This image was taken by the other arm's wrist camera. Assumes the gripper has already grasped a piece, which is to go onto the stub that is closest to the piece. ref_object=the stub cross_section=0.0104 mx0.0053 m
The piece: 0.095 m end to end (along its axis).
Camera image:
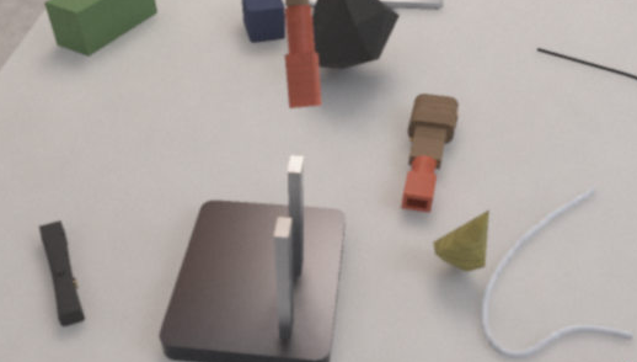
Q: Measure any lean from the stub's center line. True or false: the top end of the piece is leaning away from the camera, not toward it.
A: True
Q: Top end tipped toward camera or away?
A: away
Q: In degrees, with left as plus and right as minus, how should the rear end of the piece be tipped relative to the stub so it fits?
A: -4°
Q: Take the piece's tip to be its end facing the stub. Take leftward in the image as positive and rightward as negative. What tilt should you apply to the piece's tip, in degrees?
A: 4°
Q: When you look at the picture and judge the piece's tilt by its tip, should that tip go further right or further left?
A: The tip should go further left.
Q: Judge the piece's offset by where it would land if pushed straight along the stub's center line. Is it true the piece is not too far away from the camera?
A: No
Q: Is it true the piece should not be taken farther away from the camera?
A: Yes
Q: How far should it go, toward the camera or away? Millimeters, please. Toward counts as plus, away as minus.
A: +4 mm
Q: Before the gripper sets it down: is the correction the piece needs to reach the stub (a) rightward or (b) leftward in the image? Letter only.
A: b
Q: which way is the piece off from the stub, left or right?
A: right
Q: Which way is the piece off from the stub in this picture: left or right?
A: right
